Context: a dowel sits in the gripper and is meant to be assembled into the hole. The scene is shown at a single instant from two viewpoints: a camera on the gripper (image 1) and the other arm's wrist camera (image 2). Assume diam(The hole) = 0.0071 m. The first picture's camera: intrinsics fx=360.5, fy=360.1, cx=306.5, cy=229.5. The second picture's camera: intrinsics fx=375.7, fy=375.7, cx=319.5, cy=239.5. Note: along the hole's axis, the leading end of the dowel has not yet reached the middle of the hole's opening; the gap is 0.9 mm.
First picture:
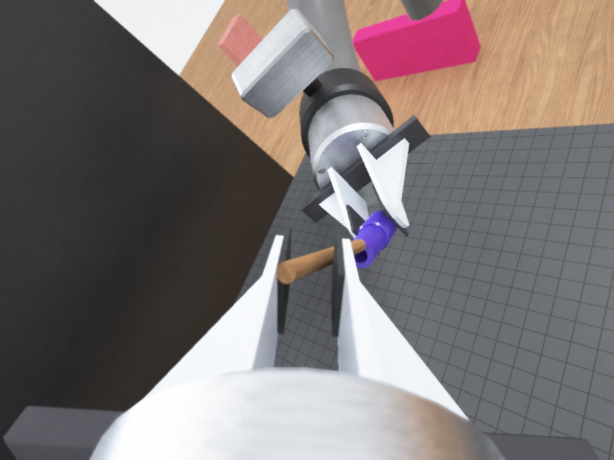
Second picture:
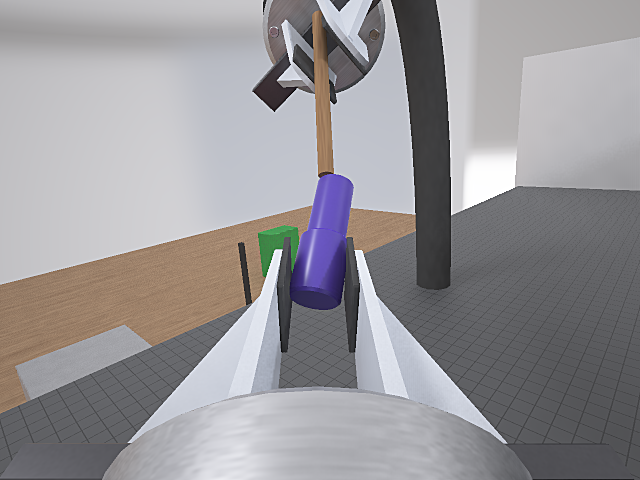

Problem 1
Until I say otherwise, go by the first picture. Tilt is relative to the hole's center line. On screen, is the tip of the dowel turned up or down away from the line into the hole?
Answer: down

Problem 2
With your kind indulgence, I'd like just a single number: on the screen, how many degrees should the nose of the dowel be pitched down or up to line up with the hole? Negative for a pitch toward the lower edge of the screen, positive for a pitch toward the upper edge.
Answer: +17°

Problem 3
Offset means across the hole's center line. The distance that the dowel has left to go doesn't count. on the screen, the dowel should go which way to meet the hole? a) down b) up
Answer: a
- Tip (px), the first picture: [359, 245]
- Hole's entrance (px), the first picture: [359, 255]
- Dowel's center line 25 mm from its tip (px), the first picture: [341, 252]
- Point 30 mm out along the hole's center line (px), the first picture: [334, 289]
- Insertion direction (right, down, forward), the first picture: [0.42, -0.34, 0.84]
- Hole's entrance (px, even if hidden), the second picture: [335, 186]
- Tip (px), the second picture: [326, 175]
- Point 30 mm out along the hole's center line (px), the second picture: [347, 123]
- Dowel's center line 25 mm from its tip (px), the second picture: [323, 111]
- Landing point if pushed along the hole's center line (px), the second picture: [325, 177]
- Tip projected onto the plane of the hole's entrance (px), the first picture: [360, 244]

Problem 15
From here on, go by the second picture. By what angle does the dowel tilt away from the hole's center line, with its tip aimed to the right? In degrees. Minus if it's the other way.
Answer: +13

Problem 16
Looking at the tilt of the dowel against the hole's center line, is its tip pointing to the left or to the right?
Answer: Right
